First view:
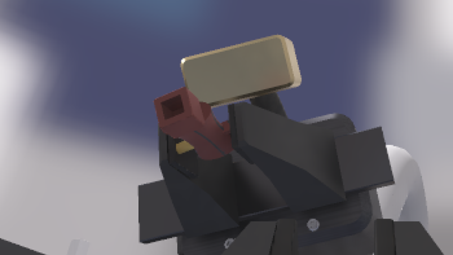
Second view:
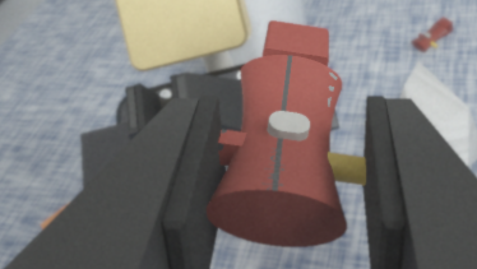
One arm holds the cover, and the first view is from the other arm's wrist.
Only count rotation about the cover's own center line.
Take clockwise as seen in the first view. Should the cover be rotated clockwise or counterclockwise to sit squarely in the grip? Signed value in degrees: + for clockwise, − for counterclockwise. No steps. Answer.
+10
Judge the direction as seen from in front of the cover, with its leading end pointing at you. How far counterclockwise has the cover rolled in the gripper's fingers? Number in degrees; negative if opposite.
+10
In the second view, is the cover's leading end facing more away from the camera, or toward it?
Away
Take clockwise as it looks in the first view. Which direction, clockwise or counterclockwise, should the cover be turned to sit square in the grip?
Clockwise
